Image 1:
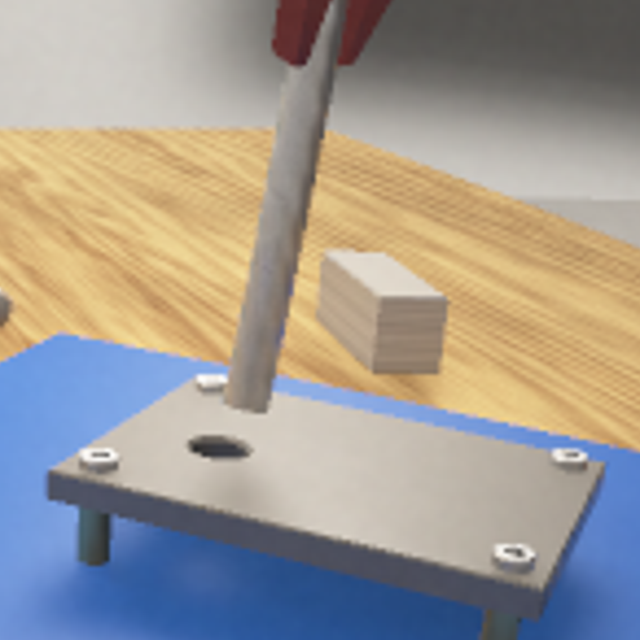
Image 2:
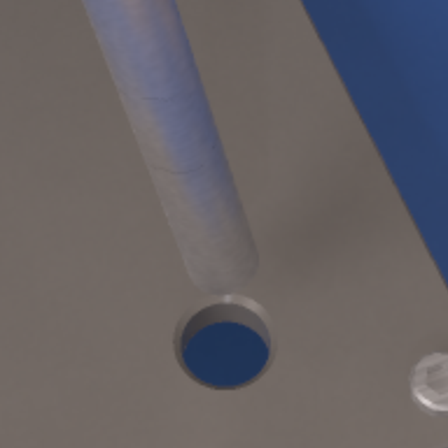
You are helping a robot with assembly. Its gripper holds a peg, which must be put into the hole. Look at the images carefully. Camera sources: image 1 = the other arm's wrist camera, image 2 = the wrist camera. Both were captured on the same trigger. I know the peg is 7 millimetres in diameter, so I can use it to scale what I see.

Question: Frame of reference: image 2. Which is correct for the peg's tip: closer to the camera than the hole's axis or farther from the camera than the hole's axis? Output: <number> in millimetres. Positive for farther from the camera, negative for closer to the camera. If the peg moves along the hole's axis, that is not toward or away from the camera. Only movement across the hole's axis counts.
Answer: +4

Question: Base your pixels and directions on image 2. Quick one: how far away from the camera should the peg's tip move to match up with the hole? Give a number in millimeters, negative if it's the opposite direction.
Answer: -4

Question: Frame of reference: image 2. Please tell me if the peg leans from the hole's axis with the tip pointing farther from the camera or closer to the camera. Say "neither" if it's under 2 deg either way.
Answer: neither

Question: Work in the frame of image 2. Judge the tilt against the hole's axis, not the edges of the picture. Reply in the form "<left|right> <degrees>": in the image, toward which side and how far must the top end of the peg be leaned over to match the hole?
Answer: right 9.4

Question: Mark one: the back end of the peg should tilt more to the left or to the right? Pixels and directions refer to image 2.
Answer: right
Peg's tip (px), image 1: [245, 406]
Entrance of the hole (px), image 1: [220, 447]
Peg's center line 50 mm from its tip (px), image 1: [310, 73]
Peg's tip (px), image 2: [223, 262]
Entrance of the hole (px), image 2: [225, 340]
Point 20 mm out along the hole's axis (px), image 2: [221, 235]
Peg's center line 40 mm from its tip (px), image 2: [132, 8]
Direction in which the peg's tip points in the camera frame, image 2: [0.19, 0.70, 0.69]
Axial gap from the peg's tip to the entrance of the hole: 8 mm
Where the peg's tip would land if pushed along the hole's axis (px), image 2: [225, 302]
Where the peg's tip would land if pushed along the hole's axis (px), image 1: [240, 455]
